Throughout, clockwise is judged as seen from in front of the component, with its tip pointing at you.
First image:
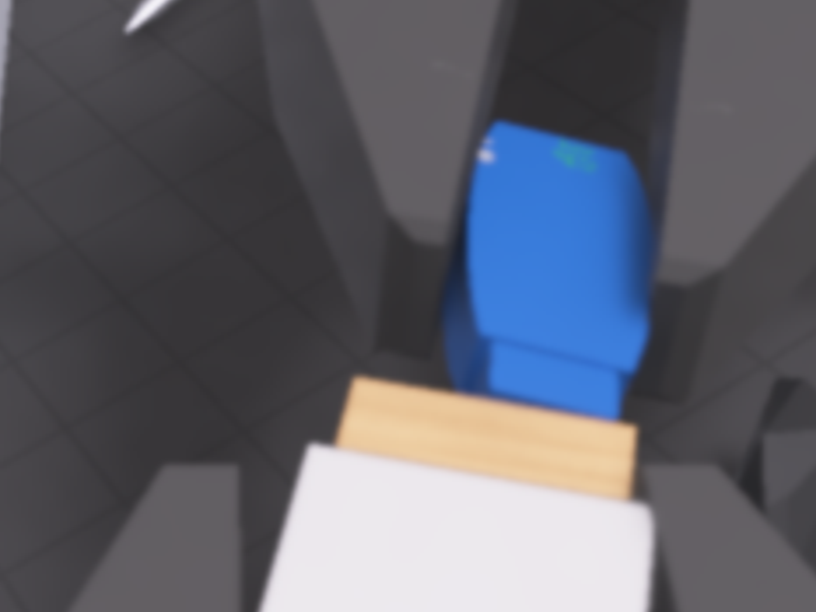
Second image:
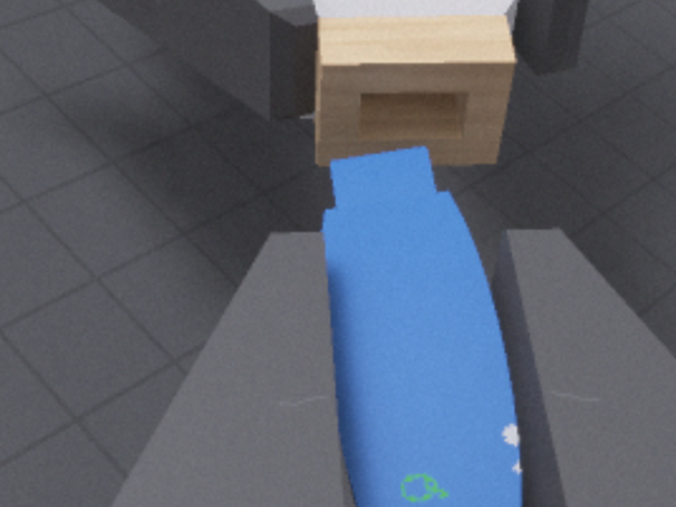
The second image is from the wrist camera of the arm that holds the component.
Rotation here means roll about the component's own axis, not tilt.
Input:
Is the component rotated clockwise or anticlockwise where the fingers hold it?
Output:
Clockwise
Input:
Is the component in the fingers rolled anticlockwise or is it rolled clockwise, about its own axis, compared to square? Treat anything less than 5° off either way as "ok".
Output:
Clockwise
